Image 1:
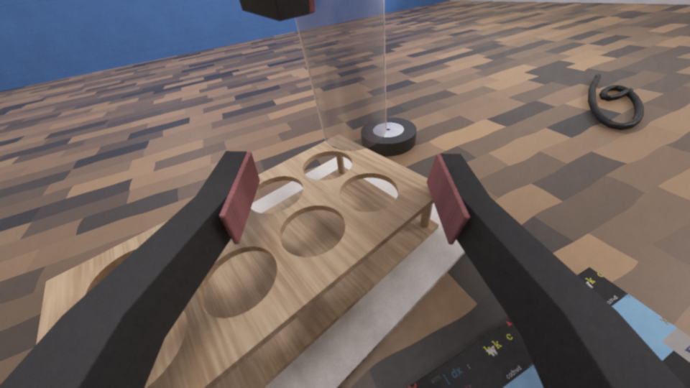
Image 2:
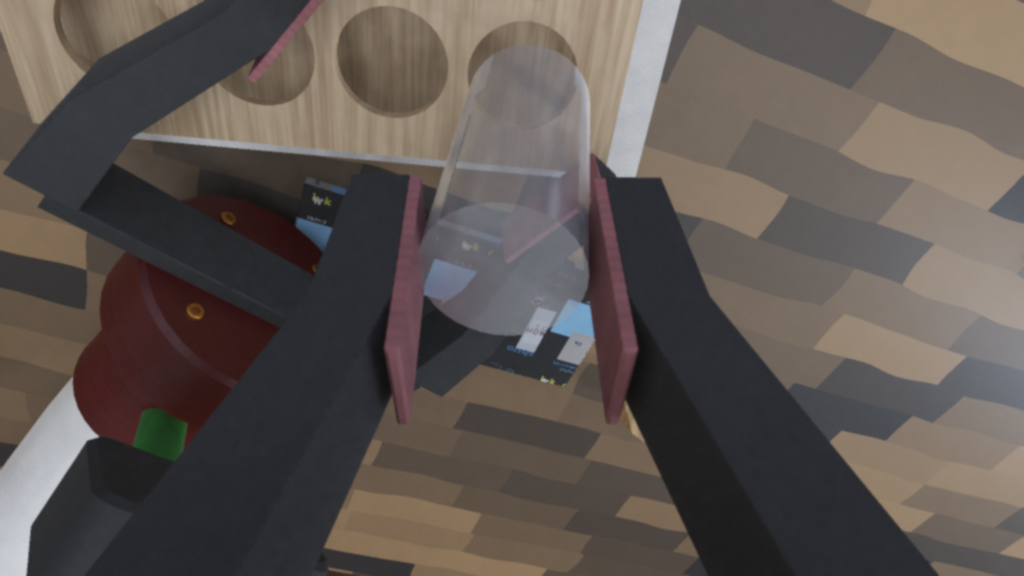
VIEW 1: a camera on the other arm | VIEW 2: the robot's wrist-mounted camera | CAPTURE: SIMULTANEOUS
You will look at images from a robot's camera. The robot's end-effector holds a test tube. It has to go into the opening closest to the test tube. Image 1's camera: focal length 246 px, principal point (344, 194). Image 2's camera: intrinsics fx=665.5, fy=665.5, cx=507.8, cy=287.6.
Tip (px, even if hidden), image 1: (355, 132)
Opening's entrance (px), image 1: (368, 190)
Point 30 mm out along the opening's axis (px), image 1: (365, 137)
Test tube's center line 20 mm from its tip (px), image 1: (349, 87)
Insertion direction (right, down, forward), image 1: [0.11, 0.74, 0.66]
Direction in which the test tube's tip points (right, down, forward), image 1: [0.14, 0.65, 0.75]
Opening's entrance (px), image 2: (522, 78)
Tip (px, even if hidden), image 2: (528, 102)
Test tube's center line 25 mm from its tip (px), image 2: (519, 160)
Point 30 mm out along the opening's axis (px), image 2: (527, 125)
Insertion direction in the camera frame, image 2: [-0.02, -0.62, 0.79]
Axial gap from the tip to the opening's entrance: 30.8 mm
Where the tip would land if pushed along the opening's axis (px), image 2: (524, 56)
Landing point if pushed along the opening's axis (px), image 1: (359, 186)
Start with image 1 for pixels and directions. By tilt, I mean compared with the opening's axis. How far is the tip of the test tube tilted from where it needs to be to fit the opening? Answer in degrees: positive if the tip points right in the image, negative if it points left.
+2°
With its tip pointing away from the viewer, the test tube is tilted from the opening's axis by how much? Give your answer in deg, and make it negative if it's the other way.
7
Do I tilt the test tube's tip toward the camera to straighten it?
Yes.
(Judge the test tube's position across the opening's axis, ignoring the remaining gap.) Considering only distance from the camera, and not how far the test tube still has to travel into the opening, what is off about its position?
It is too far from the camera
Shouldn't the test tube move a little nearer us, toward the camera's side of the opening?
Yes
